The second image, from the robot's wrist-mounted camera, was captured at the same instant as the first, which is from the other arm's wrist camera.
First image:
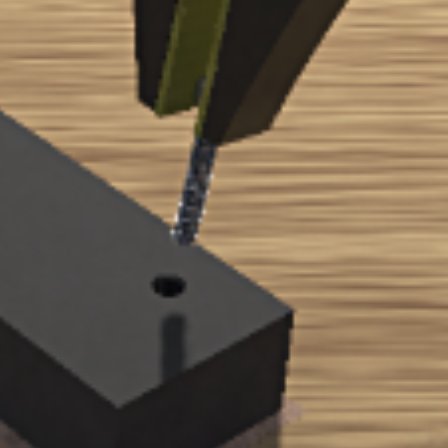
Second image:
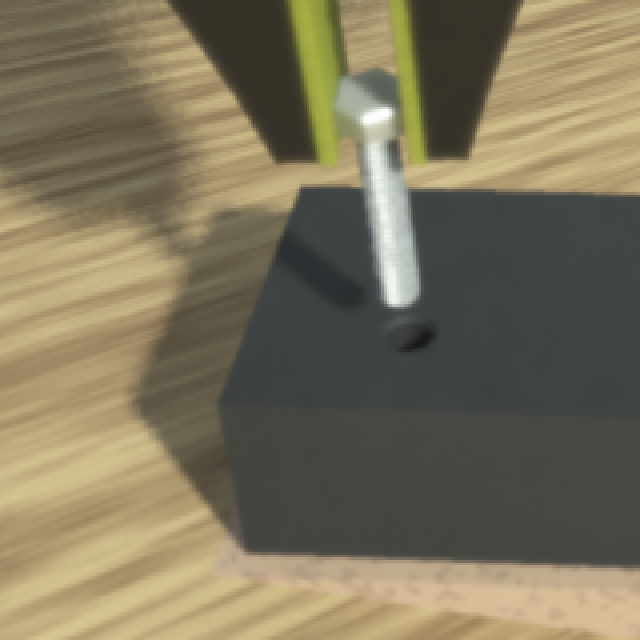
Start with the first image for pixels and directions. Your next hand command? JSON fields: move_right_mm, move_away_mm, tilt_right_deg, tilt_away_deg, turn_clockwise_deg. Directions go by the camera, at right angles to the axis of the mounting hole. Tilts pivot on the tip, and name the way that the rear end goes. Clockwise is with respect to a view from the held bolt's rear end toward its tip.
{"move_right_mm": -1.4, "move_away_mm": -1.5, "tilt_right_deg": -7, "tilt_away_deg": -9, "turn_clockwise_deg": 0}
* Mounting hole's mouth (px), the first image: x=168, y=285
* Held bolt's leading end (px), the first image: x=183, y=240
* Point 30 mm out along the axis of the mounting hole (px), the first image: x=184, y=69
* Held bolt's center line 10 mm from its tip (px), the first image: x=200, y=165
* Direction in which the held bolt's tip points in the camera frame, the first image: [-0.21, 0.87, 0.45]
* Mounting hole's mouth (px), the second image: x=408, y=333
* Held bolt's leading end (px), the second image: x=399, y=292
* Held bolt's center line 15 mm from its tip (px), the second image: x=378, y=149
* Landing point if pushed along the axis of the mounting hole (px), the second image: x=405, y=350
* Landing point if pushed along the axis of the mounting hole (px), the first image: x=180, y=278
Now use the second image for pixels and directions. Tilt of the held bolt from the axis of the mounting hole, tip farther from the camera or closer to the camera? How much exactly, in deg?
11° farther
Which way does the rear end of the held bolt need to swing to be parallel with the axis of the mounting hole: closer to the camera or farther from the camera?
Farther
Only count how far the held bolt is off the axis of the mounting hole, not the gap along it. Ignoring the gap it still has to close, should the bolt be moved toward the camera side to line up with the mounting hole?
No
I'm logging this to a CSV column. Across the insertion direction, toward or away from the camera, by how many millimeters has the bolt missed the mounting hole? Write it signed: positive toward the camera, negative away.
2.0
